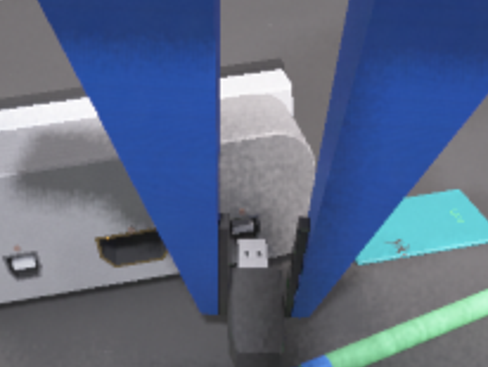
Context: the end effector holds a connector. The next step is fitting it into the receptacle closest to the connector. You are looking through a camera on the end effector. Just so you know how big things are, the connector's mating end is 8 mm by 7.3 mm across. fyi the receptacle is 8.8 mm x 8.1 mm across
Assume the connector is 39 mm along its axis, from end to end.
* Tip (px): (250, 246)
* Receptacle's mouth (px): (244, 230)
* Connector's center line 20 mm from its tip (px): (254, 302)
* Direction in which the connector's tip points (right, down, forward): [-0.05, -0.83, 0.55]
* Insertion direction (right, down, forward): [-0.17, -0.62, 0.77]
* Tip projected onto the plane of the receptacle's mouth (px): (245, 227)
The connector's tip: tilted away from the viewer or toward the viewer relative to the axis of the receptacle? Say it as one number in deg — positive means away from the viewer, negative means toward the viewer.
-16
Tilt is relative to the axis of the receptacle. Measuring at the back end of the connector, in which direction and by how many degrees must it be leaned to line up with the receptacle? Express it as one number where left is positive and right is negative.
-11°
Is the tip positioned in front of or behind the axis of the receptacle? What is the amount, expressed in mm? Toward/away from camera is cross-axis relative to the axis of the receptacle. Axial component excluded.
0.7 mm in front
